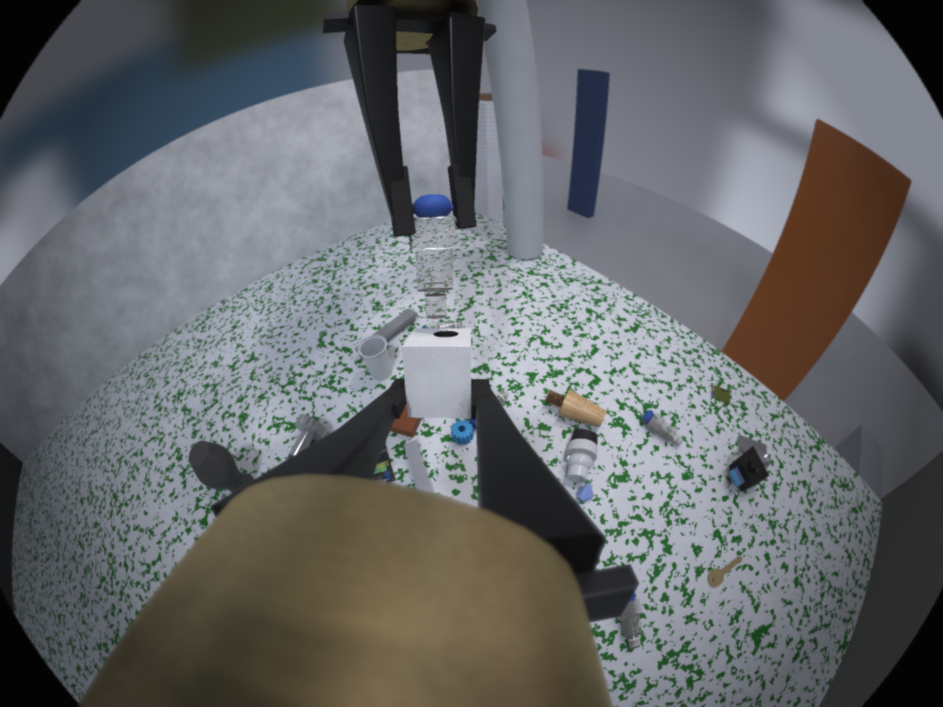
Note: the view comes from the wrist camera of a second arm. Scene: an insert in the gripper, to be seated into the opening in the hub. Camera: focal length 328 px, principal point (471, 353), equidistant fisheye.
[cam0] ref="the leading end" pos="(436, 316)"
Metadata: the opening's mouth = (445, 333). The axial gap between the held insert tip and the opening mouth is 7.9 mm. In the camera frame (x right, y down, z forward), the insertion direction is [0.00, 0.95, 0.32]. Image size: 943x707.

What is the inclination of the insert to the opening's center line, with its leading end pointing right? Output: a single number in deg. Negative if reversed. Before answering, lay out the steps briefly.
Leading end at (436, 316)
50 mm back along its center line: (432, 210)
If it were straight, that would be at (434, 210)
The difference has a component of 2.3 px left
At about 2.21 px/mm, that's 2.3 / 2.21 = 1.0 mm
Its tail end leans asin(1.0 / 50) = 1° that way, so its leading end points right
=> 1
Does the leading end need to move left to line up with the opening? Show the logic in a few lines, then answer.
Leading end at (436, 316), opening at (445, 333)
Gap along the axis ≈ 7.9 mm
Pushed straight in, it lands at (437, 333)
Its miss has a component of 8.8 px left
Scale that way ≈ 2.1 px/mm
Offset = 8.8 / 2.1 = 4.2 mm
=> No
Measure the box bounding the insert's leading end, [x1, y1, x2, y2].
[426, 314, 446, 318]
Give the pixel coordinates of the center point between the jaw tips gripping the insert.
(436, 231)
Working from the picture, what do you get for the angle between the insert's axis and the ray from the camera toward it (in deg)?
79
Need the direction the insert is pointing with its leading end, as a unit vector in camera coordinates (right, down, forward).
[0.02, 0.95, 0.30]
